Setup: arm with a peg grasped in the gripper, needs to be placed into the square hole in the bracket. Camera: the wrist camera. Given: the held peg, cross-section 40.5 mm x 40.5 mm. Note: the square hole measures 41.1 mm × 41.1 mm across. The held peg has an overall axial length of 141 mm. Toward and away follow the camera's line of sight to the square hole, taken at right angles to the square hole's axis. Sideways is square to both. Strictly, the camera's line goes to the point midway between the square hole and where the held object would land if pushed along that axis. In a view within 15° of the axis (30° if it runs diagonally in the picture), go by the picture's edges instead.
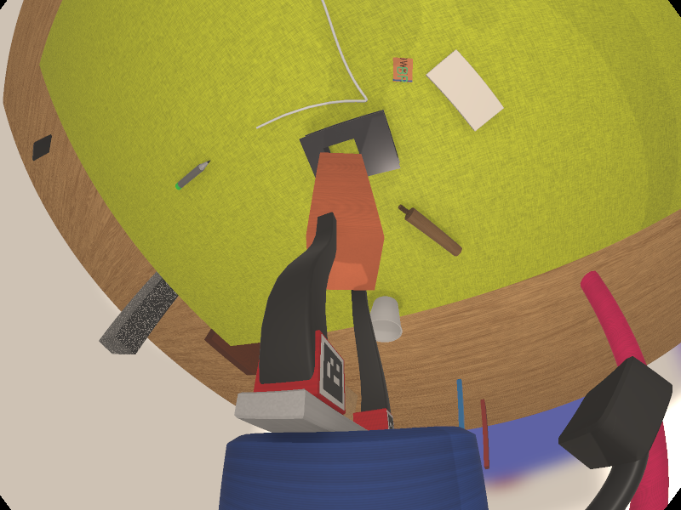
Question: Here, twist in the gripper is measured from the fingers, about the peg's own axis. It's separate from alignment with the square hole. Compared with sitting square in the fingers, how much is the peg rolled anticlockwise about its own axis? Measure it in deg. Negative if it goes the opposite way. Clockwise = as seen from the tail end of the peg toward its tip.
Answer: -23
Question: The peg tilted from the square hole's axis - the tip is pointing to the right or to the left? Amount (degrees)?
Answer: 11° left
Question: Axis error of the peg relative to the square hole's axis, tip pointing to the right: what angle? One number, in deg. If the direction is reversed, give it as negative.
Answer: -11
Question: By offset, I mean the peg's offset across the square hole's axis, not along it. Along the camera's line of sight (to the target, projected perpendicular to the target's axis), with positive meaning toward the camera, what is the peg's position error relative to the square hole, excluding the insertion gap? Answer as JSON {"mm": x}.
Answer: {"mm": 5}
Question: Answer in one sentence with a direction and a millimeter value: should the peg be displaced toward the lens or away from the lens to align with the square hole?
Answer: It should be displaced 5 mm away from the lens.
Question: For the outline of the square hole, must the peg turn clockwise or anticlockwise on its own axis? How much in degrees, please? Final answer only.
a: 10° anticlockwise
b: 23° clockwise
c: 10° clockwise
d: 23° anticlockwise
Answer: d
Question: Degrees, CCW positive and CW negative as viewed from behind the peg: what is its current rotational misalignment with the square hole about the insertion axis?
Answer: -23°
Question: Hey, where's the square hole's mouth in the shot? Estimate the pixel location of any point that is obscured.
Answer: (343, 159)
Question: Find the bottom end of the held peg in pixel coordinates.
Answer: (339, 171)
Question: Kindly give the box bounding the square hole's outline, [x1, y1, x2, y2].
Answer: [322, 138, 364, 178]
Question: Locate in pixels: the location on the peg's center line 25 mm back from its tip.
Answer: (340, 181)
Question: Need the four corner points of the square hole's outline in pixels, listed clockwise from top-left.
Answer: (322, 148), (353, 138), (364, 169), (334, 178)
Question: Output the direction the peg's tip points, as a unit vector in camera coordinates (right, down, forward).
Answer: [-0.01, -0.63, 0.77]
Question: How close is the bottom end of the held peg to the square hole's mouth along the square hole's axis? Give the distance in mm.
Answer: Can't tell exactly from this far: about 39 to 72 mm. A closer look would help.
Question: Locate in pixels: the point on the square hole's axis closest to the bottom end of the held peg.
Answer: (334, 173)
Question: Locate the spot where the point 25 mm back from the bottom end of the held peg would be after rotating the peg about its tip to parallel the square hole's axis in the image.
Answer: (334, 180)
